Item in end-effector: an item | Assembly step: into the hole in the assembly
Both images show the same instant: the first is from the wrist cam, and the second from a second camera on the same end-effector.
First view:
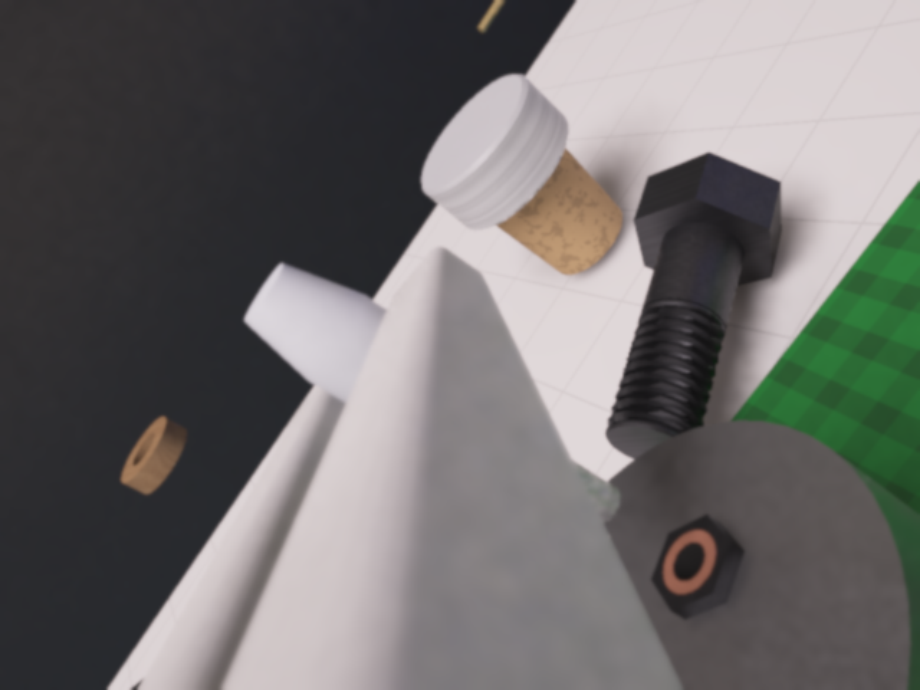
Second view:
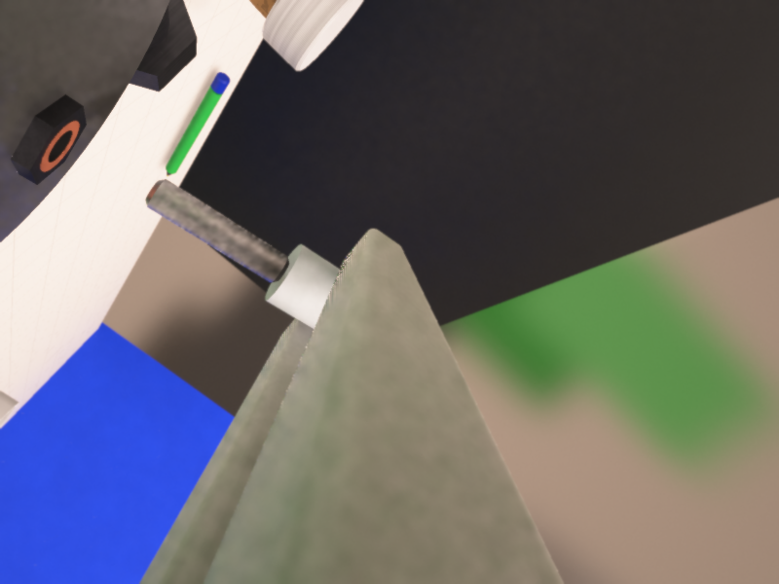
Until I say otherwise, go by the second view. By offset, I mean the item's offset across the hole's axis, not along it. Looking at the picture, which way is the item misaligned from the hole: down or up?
Up
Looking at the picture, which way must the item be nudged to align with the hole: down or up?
Down
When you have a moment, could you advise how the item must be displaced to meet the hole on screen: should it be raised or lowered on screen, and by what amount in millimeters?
Lowered, 1.2 mm
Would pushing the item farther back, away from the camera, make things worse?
Yes
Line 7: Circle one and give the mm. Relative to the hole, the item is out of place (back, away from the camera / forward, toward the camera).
Back, away from the camera, 1.1 mm
